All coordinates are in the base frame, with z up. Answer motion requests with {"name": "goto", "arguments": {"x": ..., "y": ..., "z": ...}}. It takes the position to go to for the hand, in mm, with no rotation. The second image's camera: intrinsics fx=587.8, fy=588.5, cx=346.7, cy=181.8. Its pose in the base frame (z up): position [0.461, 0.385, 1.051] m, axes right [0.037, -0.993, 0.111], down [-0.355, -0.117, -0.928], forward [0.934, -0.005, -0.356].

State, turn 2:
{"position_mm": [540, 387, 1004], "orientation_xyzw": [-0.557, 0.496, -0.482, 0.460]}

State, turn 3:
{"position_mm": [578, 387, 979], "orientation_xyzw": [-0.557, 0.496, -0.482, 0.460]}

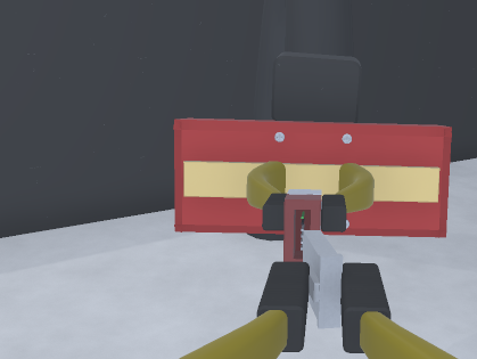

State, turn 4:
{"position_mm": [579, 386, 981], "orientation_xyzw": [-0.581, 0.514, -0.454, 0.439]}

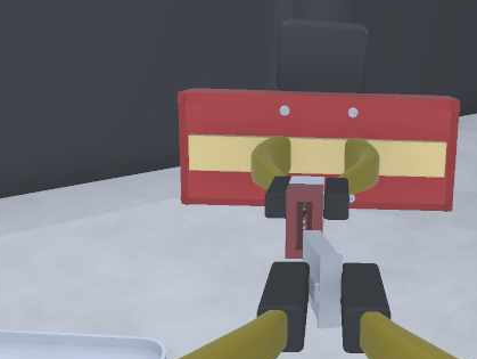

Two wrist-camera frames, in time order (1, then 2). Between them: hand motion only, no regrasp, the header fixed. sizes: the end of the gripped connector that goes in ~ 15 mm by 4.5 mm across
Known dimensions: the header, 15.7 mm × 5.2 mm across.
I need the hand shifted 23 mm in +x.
{"name": "goto", "arguments": {"x": 602, "y": 386, "z": 981}}

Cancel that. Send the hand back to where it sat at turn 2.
{"name": "goto", "arguments": {"x": 540, "y": 387, "z": 1004}}
